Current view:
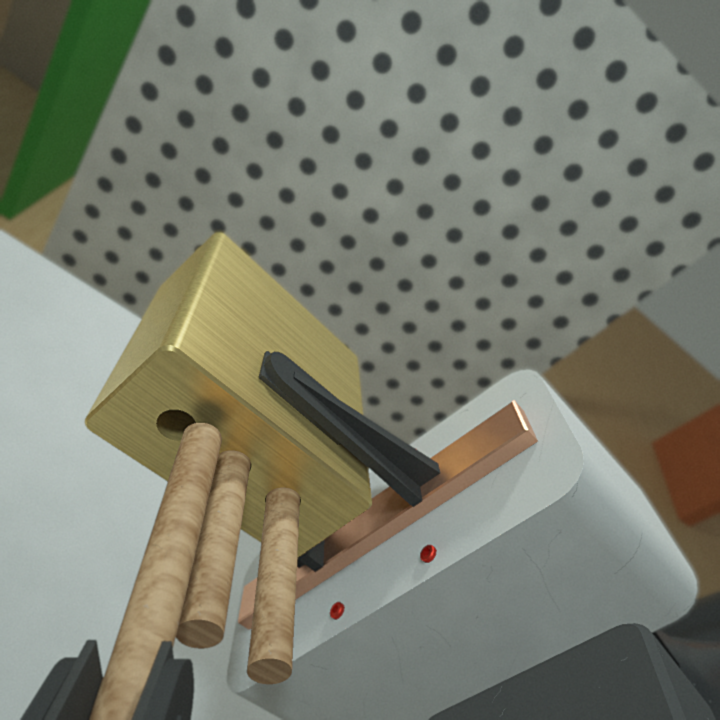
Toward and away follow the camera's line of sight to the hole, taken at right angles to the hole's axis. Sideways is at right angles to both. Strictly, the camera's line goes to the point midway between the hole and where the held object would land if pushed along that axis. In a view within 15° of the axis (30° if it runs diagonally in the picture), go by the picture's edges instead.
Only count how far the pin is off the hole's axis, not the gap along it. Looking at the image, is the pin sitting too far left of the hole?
No
